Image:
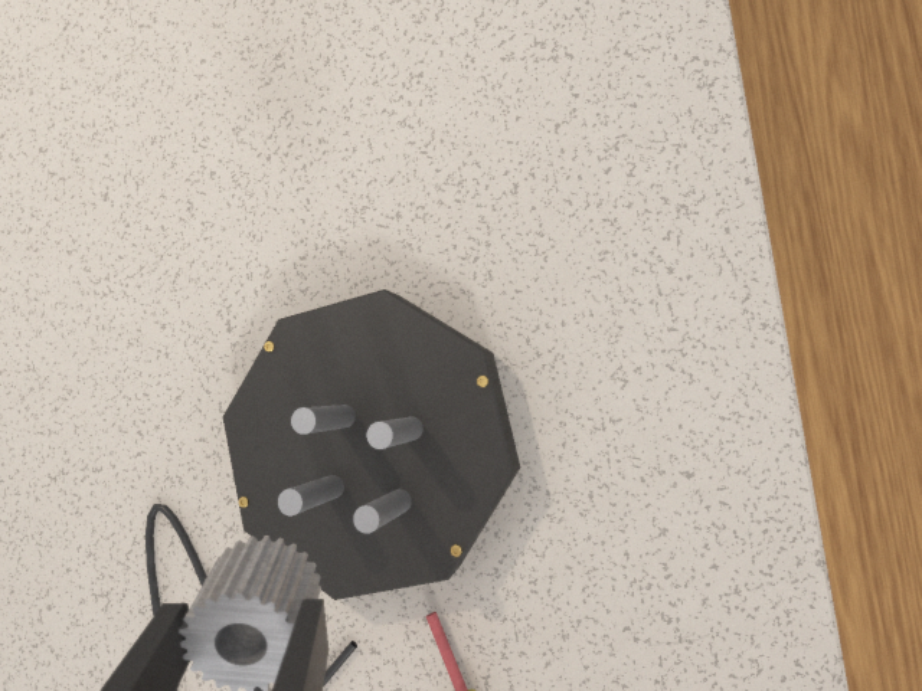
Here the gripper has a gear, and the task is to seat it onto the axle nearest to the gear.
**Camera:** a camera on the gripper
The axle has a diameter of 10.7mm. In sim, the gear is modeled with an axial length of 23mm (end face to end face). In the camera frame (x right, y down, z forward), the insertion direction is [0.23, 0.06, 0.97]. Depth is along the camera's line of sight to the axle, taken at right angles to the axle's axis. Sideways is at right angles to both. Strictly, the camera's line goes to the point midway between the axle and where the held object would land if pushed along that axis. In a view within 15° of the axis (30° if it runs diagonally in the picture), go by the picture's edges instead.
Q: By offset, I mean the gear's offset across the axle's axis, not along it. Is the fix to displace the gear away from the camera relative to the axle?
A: No

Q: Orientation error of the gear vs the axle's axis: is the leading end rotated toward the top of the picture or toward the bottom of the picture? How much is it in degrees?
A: up, 25 degrees
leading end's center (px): [267, 581]
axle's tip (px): [366, 519]
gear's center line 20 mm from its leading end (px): [244, 635]
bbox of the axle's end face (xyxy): [353, 505, 379, 533]
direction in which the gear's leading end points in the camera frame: [-0.01, -0.31, 0.95]
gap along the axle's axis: 73.5 mm
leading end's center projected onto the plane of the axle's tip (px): [365, 525]
